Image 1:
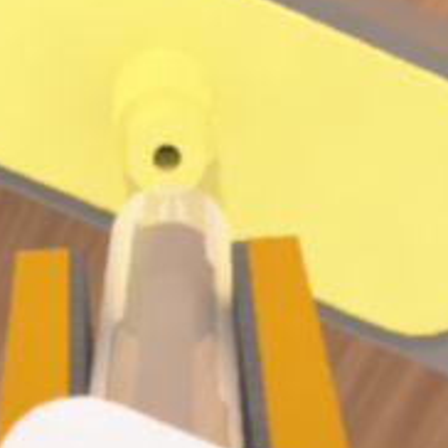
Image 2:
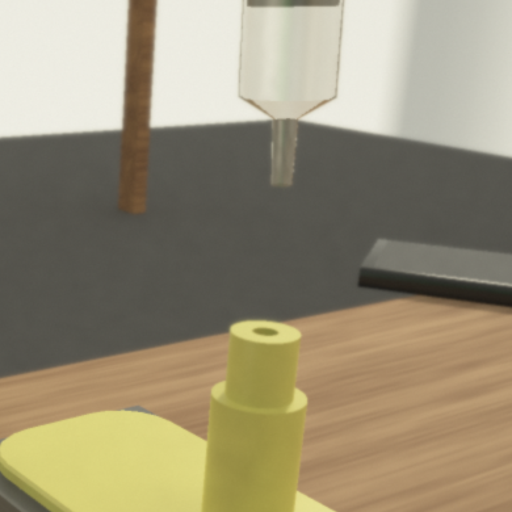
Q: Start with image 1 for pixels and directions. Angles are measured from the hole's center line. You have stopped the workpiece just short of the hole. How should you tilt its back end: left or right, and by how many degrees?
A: Right, 2°

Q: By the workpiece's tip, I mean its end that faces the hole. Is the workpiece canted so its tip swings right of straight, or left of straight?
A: Right

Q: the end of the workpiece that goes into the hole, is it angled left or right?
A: right
